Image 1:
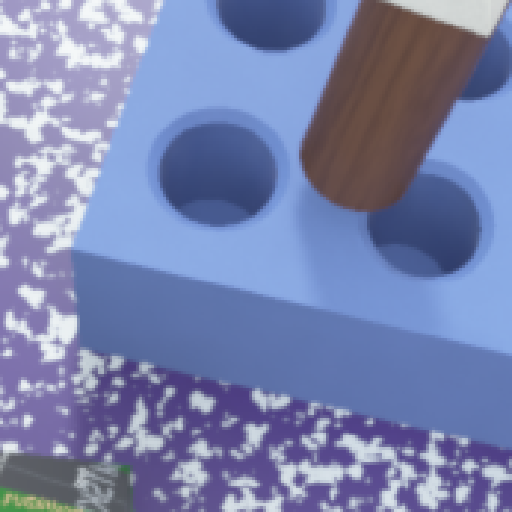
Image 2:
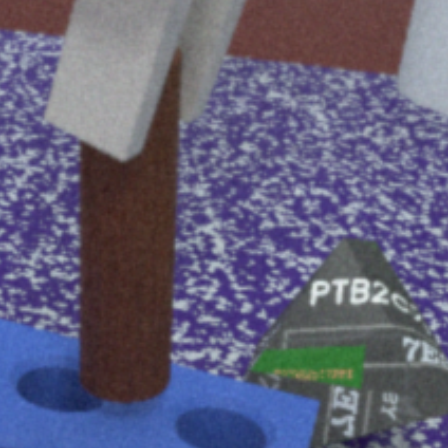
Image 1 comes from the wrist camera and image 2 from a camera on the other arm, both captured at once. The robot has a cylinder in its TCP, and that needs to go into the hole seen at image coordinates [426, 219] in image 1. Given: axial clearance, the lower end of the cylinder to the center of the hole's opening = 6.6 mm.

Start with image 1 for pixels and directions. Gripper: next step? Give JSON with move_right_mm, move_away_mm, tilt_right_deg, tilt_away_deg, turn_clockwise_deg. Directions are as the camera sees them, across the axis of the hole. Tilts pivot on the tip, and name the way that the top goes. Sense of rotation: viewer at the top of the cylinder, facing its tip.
{"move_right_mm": 12.2, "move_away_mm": -2.1, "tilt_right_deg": -5, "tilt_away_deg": -6, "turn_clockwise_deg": 0}
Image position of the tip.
(357, 160)
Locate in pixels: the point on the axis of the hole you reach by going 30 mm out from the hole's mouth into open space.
(466, 118)
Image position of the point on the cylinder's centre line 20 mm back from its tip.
(395, 81)
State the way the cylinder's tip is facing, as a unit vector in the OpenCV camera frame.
[-0.32, 0.57, 0.75]
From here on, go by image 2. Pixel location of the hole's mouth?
(62, 382)
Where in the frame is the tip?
(124, 376)
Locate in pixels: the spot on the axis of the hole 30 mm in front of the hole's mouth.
(83, 240)
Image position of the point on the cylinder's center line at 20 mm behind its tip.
(126, 282)
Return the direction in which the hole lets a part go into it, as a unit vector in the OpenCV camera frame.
[-0.13, 0.91, 0.40]
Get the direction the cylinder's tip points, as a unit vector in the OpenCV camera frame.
[-0.01, 0.89, 0.46]
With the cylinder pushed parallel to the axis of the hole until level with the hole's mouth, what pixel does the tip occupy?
(119, 406)
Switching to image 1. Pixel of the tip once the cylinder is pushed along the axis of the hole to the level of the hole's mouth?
(351, 181)
